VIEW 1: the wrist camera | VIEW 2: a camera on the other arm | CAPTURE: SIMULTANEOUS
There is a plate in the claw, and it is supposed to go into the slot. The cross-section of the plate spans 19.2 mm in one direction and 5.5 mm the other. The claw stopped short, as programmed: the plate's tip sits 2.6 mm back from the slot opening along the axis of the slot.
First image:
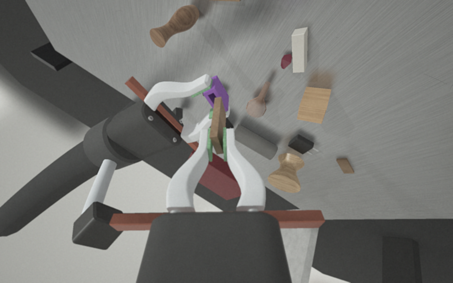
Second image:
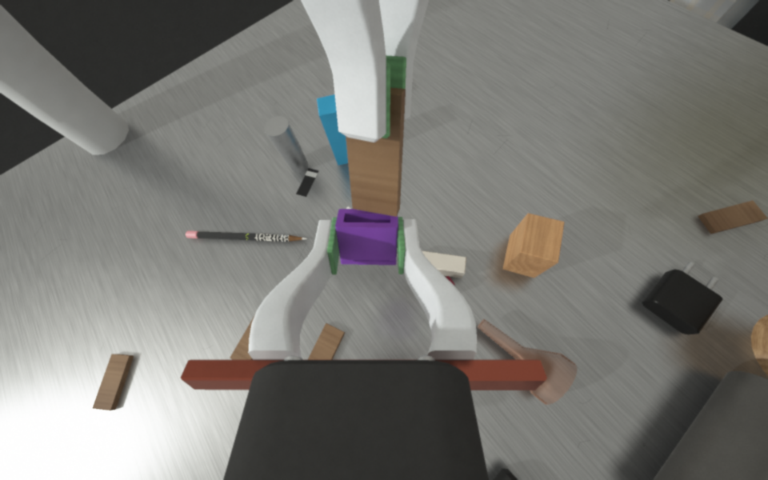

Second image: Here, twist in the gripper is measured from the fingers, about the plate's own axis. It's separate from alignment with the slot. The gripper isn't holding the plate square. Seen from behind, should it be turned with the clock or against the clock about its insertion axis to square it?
It should be turned with the clock.
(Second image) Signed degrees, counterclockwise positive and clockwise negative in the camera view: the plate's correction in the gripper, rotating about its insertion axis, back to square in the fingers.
-12°
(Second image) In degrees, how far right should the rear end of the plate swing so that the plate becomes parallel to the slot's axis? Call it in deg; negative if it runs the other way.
0
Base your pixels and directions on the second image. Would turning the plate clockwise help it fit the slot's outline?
No.
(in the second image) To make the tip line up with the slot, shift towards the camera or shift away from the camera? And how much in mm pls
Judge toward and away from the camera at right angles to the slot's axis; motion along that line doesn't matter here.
Towards, 3 mm
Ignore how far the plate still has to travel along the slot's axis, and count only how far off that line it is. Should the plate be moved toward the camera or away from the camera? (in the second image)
toward the camera
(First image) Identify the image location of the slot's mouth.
(216, 102)
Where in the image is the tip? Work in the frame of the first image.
(220, 106)
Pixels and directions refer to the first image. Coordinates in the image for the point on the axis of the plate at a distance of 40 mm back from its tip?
(217, 138)
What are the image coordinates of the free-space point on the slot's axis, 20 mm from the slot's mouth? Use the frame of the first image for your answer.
(214, 117)
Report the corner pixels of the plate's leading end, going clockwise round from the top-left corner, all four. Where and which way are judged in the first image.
(214, 97), (221, 96), (226, 114), (220, 115)
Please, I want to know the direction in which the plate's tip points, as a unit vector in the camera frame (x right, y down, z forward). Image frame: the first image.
[0.06, -0.74, 0.67]
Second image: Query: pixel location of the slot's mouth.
(367, 217)
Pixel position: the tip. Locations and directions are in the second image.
(376, 209)
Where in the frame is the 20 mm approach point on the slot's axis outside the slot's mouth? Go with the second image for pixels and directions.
(365, 176)
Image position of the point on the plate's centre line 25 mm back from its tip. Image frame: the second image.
(374, 154)
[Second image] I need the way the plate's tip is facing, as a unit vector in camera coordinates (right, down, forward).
[0.02, 0.71, 0.70]
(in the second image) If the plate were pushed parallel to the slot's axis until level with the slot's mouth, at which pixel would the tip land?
(376, 213)
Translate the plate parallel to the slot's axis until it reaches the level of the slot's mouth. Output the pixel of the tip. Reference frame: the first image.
(220, 104)
